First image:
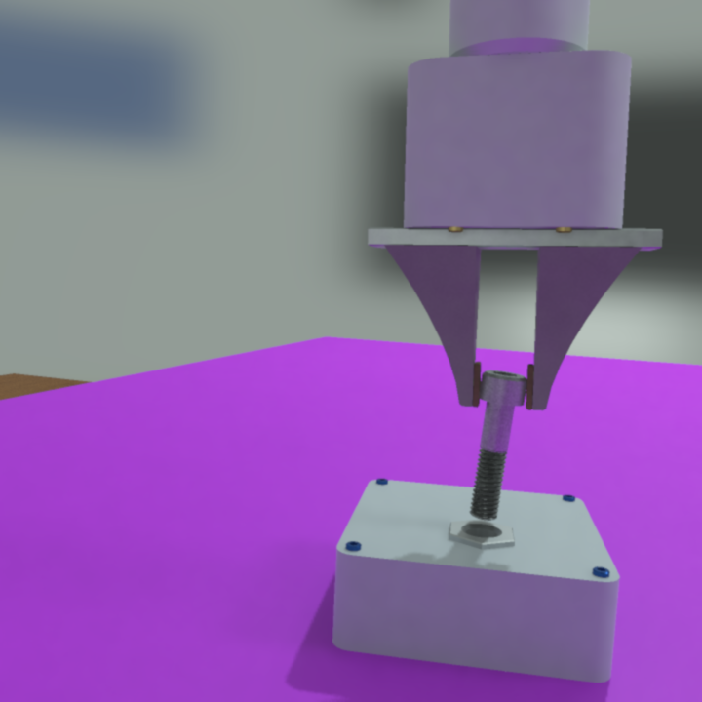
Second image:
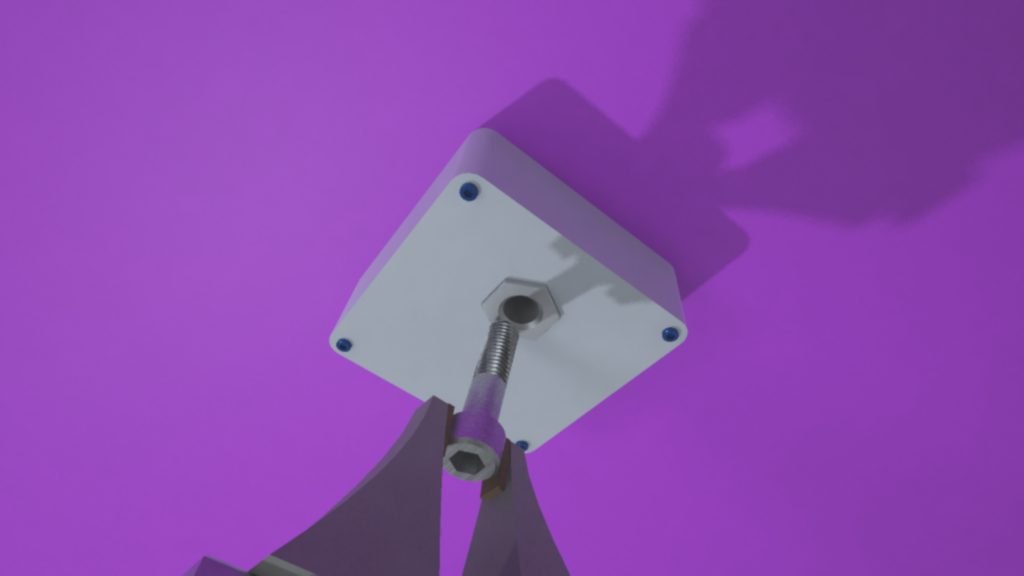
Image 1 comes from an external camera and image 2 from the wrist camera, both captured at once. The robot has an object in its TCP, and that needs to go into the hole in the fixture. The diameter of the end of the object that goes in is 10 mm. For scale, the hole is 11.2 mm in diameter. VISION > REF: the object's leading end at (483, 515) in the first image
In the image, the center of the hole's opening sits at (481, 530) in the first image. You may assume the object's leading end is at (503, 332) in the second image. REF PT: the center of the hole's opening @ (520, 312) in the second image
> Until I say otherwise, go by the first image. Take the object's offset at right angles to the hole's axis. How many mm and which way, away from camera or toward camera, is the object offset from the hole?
8 mm away from the camera.

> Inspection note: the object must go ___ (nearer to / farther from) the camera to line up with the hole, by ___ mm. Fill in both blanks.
Nearer to, 8 mm

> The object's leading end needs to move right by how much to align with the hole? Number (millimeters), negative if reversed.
0

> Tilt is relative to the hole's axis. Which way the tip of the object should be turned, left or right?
It should be turned to the right.

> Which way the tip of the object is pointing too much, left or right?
It points too much to the left.

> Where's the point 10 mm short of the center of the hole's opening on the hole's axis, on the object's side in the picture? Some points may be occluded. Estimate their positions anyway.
(483, 502)

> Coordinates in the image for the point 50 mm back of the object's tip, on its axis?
(504, 376)

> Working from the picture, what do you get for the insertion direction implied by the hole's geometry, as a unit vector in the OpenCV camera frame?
[-0.04, 0.99, 0.11]

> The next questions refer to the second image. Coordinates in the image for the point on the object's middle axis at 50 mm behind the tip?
(467, 460)

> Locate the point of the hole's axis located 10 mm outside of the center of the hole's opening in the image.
(517, 334)

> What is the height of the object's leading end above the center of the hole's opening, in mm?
3 mm

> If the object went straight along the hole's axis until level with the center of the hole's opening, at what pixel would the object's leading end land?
(504, 326)

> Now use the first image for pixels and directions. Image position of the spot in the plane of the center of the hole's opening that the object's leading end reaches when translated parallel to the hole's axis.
(482, 523)
